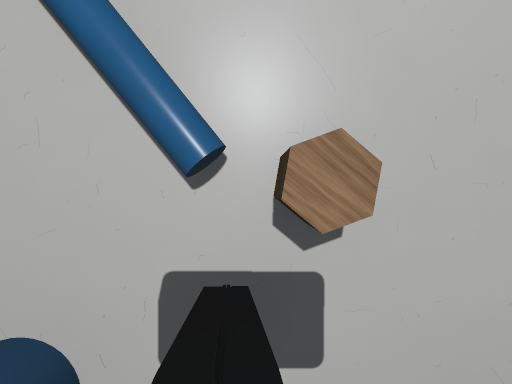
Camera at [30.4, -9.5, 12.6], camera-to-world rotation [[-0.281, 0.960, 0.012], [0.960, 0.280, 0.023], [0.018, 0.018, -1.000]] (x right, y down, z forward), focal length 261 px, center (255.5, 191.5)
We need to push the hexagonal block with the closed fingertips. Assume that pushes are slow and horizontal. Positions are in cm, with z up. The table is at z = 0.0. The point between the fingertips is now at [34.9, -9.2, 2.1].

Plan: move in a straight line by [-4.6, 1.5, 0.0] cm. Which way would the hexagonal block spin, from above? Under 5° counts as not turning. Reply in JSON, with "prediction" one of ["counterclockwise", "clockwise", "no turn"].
{"prediction": "clockwise"}

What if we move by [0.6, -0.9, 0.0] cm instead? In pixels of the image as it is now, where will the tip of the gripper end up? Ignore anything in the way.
[202, 302]

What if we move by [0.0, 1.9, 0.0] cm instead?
[272, 308]
